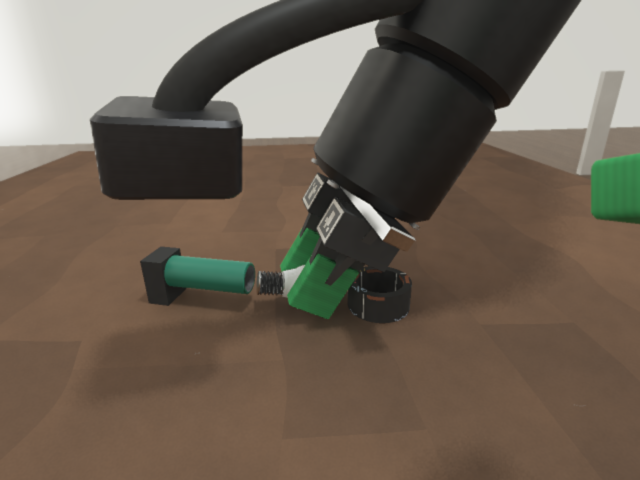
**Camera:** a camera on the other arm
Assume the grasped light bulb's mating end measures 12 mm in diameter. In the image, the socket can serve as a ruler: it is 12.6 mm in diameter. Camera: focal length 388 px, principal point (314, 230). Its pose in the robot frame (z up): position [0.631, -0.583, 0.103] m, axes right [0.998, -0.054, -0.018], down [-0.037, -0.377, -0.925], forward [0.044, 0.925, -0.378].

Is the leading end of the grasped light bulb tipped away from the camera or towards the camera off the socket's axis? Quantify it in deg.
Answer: towards, 26°
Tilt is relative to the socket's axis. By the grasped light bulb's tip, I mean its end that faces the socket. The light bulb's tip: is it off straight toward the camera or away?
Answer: Toward, by 26°.
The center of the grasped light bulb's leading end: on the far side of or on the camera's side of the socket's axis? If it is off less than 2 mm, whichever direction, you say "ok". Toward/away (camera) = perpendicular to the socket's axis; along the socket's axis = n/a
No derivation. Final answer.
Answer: ok
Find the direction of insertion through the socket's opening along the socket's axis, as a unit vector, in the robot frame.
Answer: [-0.96, 0.28, 0.00]
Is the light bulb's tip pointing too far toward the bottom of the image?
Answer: Yes
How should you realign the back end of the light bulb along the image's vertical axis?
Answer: Tilt it down
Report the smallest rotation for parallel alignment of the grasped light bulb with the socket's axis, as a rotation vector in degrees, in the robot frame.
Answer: [-3, -10, -24]
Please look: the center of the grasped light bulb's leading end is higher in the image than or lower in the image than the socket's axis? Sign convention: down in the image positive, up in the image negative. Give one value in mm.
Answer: +2
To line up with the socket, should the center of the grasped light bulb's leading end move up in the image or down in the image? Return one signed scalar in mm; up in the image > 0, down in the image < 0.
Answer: +2
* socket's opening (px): (249, 278)
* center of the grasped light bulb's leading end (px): (257, 282)
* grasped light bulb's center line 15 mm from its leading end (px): (288, 283)
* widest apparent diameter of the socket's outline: 26 px
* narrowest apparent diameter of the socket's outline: 9 px
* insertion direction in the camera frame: [-0.97, -0.07, 0.21]
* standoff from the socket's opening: 5 mm
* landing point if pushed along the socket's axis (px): (248, 281)
